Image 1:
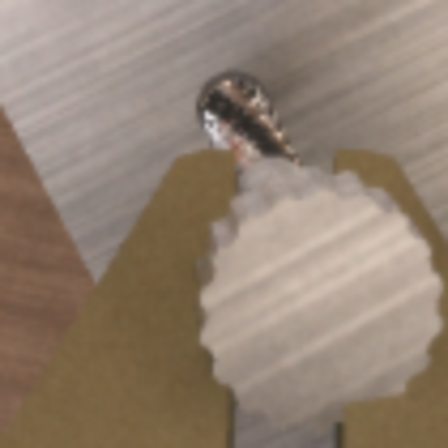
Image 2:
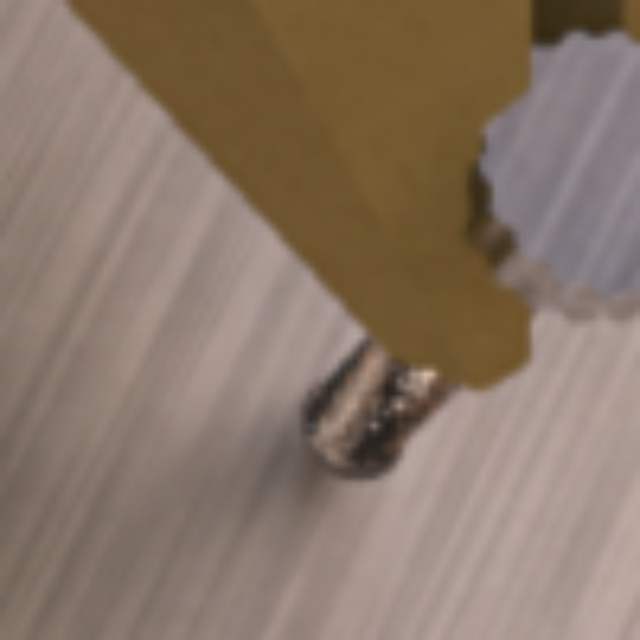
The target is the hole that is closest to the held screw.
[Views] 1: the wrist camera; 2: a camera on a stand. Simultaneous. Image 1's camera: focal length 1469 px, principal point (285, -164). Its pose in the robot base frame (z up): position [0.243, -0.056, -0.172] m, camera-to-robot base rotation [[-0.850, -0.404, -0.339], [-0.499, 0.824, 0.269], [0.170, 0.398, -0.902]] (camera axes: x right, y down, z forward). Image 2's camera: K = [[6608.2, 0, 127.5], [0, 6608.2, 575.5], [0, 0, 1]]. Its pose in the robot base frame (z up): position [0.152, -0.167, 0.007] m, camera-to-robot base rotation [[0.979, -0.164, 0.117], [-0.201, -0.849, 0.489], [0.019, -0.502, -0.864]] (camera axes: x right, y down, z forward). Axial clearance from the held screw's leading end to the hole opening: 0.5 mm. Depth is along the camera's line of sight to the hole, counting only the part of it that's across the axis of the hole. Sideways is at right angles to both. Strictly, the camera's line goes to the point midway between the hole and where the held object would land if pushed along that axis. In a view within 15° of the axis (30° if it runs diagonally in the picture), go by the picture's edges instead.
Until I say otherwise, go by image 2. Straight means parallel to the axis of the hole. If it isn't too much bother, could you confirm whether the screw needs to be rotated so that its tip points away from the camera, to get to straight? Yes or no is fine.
No
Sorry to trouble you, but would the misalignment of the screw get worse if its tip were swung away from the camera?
Yes
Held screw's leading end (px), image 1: (234, 111)
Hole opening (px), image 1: (233, 107)
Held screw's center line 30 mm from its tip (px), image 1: (296, 251)
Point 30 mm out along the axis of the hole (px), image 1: (214, 246)
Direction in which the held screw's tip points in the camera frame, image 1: [-0.15, -0.07, 0.99]
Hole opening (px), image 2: (353, 427)
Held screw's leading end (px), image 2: (353, 421)
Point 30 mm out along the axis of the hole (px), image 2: (621, 185)
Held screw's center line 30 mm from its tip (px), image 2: (550, 226)
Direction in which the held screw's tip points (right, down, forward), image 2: [-0.25, 0.26, 0.93]
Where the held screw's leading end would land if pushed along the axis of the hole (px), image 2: (349, 425)
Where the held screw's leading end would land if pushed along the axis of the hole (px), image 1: (234, 109)
